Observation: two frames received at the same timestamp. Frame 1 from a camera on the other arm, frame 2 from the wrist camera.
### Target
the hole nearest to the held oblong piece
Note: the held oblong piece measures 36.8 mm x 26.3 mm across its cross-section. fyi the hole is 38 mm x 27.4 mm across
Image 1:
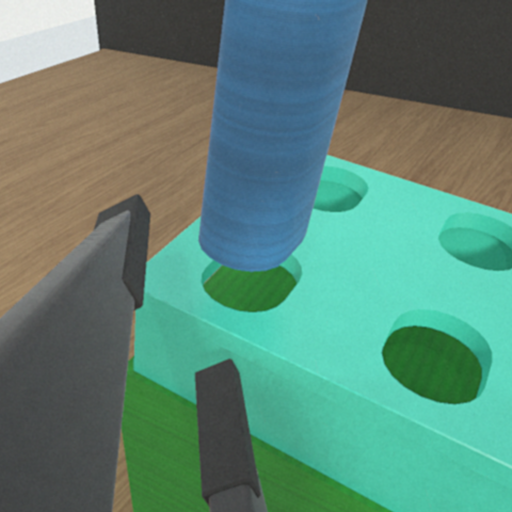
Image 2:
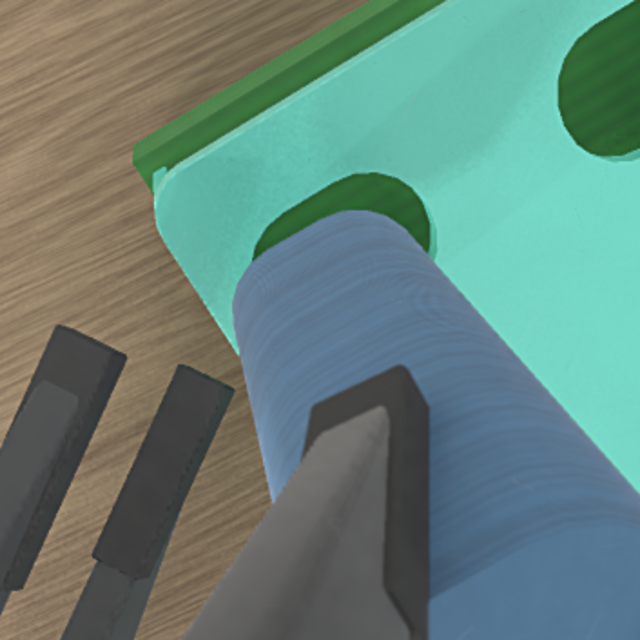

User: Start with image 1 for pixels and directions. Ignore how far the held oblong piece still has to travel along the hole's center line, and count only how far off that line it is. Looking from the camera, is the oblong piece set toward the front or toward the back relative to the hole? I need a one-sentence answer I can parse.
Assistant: It is set toward the front.

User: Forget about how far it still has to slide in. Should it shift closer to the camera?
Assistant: No

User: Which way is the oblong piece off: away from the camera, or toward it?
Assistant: toward

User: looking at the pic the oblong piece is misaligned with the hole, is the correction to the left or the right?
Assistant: to the right

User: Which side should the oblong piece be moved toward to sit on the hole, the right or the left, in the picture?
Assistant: right
